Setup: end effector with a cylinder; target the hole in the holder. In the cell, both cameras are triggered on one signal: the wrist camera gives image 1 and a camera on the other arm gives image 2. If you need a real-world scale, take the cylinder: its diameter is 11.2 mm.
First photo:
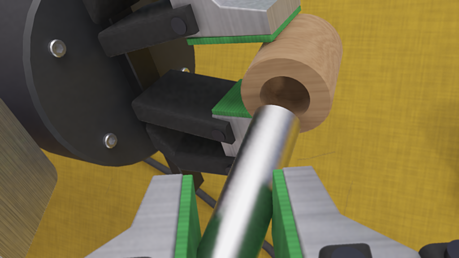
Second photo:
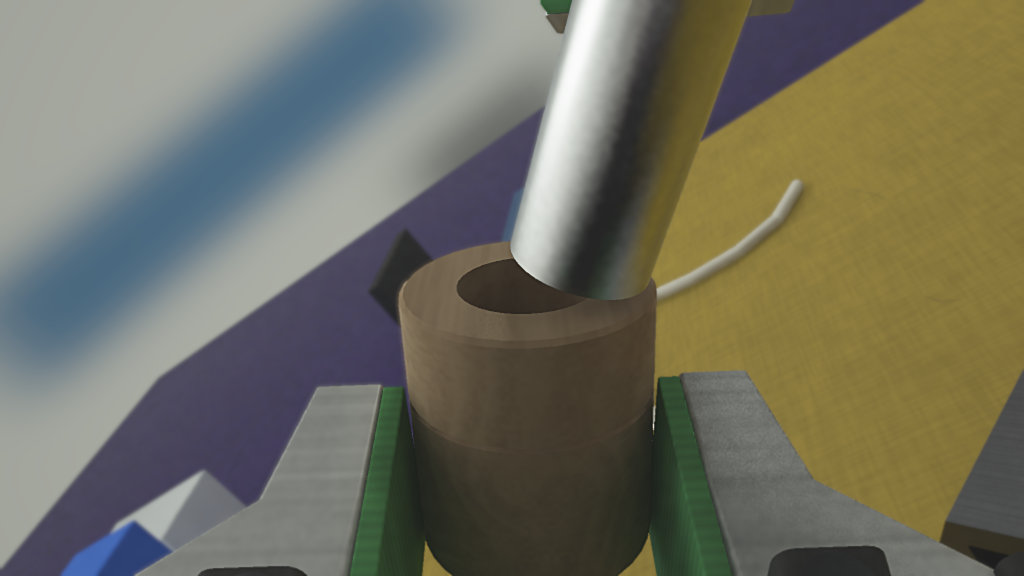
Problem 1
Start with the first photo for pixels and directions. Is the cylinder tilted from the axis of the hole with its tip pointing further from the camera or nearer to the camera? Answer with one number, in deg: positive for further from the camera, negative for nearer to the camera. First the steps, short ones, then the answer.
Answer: Tip at (277, 120)
30 mm back along its center line: (230, 245)
If it were straight, that would be at (237, 226)
The difference has a component of 27.1 px further from the camera
At about 3.08 px/mm, that's 27.1 / 3.08 = 8.8 mm
Its back end leans asin(8.8 / 30) = 17° that way, so its tip points nearer to the camera
Answer: -17
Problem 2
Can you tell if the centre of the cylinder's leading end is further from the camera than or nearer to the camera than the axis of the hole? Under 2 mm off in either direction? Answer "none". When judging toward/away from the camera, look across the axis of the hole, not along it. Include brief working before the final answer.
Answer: The first photo: tip at (277, 120), hole at (284, 98)
The second photo: tip at (580, 259), hole at (526, 283)
Let g be the gap along the axis, d the offset away from the first photo's camera, and s the offset to the right in the first photo
s ≈ 0.3 mm
In the first photo it looks 5.3 mm out along the axis: 0.58 g + 0.81 d = 5.3
In the second photo it looks 1.7 mm out along the axis: 0.92 g - 0.19 d + 0.35 s = 1.7
Solving: g = 2.7 mm, d = 4.6 mm
Answer: Further
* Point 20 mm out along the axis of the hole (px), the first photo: (261, 157)
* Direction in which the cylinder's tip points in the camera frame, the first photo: [0.36, -0.79, 0.50]
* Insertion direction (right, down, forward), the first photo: [0.32, -0.61, 0.73]
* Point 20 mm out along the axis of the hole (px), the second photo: (516, 27)
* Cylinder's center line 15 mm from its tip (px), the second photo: (637, 73)
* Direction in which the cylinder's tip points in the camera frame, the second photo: [-0.22, 0.83, 0.51]
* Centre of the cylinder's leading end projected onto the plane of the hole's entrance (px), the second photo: (580, 290)
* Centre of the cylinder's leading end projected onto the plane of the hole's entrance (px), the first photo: (279, 114)
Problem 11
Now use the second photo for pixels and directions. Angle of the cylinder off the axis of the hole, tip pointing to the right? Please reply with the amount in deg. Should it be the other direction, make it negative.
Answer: -15
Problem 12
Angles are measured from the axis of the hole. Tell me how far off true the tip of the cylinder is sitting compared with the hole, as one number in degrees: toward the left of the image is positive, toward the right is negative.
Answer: 15°
